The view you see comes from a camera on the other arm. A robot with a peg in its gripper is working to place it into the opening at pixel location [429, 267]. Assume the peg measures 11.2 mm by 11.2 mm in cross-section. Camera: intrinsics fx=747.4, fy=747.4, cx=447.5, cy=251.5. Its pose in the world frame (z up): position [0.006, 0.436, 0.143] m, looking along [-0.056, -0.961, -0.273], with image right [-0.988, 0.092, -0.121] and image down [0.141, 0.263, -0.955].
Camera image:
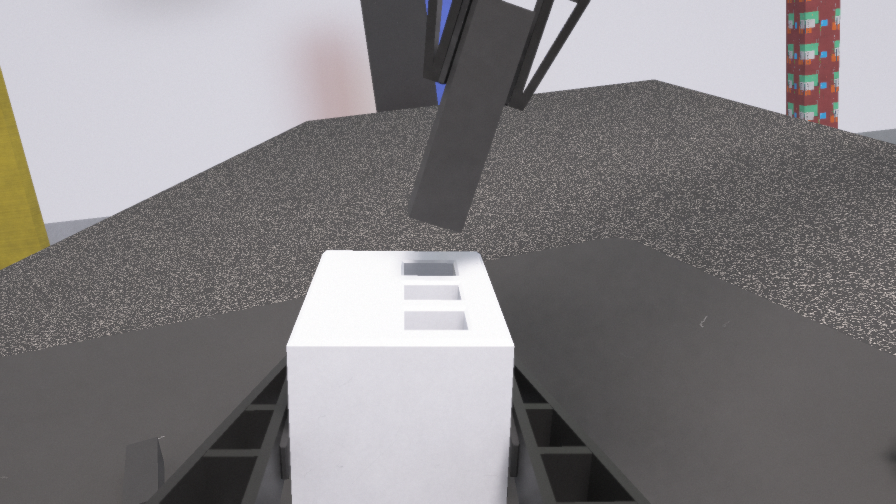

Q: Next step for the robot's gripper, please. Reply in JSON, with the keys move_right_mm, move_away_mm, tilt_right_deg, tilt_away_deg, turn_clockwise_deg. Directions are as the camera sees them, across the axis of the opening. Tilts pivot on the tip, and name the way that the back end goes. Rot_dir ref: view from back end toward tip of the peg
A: {"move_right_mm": -0.7, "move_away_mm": 6.8, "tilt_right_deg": -17, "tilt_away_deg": -1, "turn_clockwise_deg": 2}

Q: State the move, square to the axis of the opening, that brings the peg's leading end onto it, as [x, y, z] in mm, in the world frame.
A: [0.2, -6.8, 0.0]

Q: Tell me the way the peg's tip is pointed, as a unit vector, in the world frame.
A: [0.42, -0.01, -0.91]

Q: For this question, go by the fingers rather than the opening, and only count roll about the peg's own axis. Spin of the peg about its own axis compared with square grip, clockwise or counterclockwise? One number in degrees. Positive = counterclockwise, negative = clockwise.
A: +10

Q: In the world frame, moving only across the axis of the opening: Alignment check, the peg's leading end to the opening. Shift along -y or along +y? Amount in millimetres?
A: -y, 7 mm
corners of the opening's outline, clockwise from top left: (403, 260), (453, 260), (456, 275), (403, 274)
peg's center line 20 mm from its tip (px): (463, 127)
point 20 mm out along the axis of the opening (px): (431, 179)
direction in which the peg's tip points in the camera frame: [-0.31, 0.92, 0.23]
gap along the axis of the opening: 13 mm
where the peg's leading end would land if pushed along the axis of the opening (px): (432, 276)
